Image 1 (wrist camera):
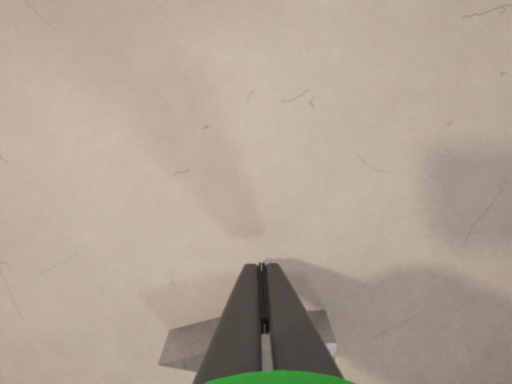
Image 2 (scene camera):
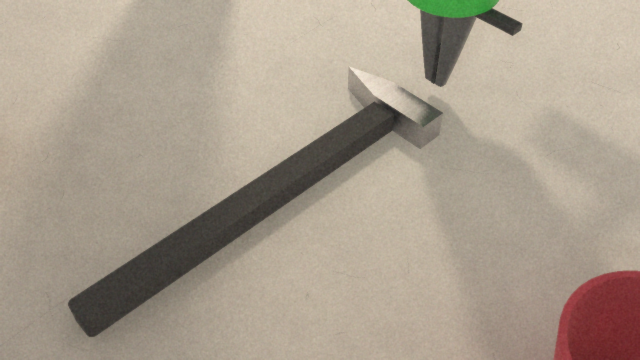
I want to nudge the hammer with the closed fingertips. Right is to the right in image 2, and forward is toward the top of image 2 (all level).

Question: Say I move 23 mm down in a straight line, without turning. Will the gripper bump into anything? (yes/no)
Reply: yes
